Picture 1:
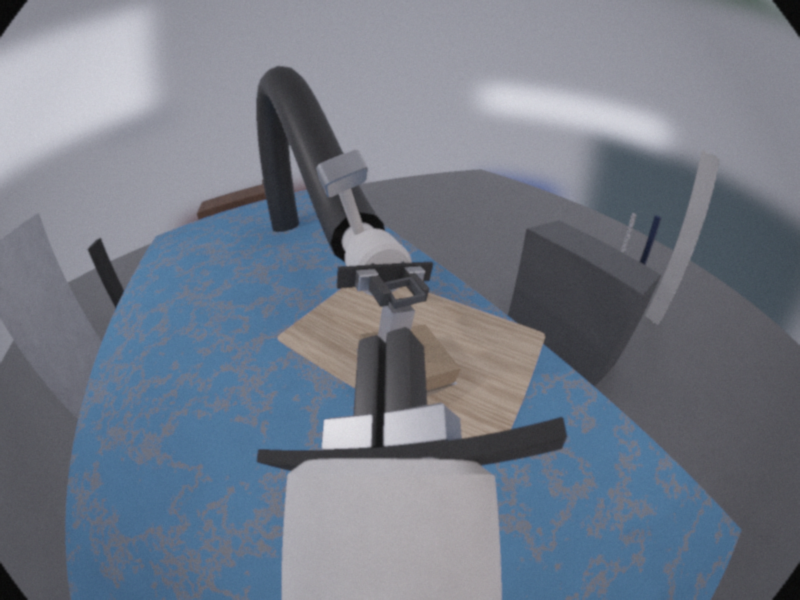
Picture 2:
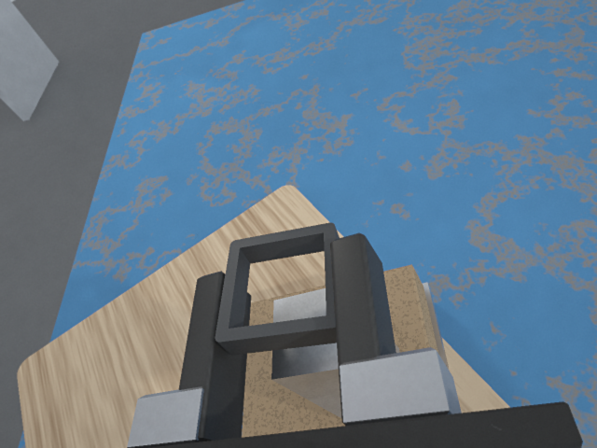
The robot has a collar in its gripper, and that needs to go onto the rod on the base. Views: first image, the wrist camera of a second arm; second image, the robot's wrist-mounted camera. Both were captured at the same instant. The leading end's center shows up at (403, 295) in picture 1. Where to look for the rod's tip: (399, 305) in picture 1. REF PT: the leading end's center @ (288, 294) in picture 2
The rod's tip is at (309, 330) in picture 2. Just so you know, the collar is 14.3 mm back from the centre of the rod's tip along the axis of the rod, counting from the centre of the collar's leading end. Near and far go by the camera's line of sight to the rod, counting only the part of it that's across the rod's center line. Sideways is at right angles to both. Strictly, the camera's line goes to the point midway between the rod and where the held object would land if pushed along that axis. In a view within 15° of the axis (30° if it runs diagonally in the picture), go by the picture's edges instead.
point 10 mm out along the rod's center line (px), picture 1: (400, 296)
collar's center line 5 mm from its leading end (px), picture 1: (403, 291)
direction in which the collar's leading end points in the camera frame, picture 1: [-0.05, 0.77, 0.63]
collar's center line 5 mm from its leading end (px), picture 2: (282, 284)
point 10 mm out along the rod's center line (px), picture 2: (294, 317)
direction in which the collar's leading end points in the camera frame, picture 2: [0.29, 0.65, 0.70]
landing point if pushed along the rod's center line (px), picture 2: (310, 313)
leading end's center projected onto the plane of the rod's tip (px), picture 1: (400, 308)

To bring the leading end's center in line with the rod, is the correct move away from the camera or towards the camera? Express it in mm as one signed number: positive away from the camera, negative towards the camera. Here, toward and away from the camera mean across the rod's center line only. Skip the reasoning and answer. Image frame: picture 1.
4.4

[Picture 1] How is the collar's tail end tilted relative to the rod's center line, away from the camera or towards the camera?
towards

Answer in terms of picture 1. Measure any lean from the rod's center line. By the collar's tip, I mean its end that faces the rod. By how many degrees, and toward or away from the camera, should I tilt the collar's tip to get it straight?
8 degrees, toward the camera.

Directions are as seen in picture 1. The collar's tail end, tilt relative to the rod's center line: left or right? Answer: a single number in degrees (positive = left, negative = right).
5

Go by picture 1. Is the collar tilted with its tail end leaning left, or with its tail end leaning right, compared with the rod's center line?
left
